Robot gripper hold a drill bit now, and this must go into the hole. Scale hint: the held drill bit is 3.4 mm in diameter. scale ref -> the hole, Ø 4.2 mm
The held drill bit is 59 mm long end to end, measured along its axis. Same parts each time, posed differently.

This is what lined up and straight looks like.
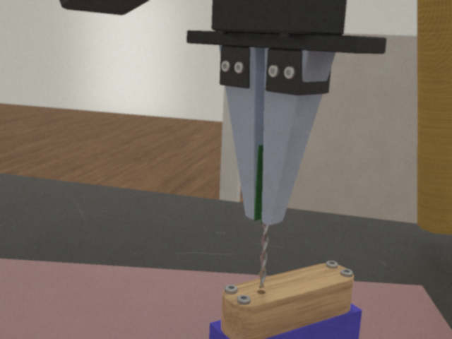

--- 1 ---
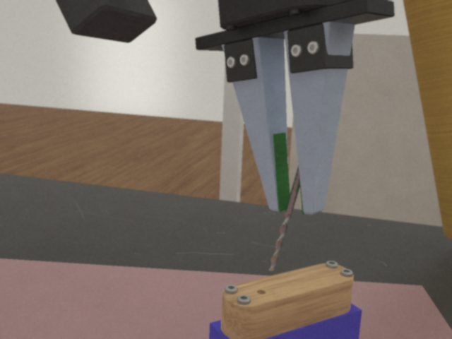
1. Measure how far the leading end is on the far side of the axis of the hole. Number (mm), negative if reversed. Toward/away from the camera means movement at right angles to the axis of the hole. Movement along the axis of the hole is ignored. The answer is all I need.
5.3

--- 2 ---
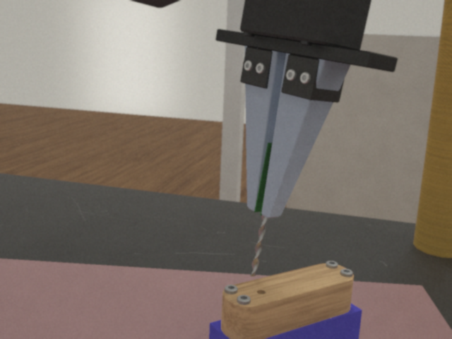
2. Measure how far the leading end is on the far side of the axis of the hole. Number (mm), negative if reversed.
15.9

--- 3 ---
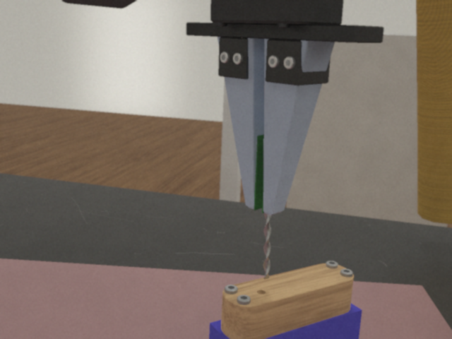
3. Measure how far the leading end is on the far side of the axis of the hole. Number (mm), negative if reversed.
2.2

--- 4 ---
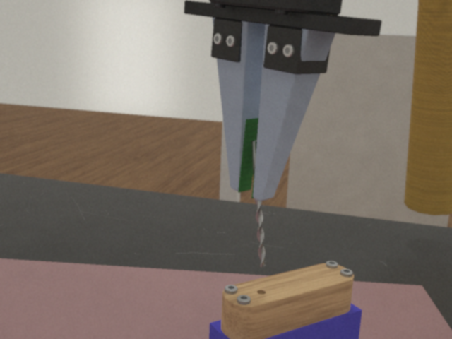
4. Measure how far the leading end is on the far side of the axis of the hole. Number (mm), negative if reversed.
1.1

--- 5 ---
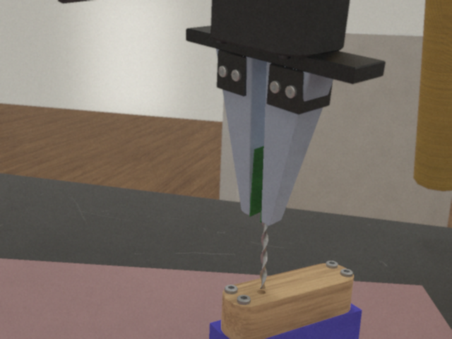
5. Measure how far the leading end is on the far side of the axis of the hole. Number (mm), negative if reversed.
3.1
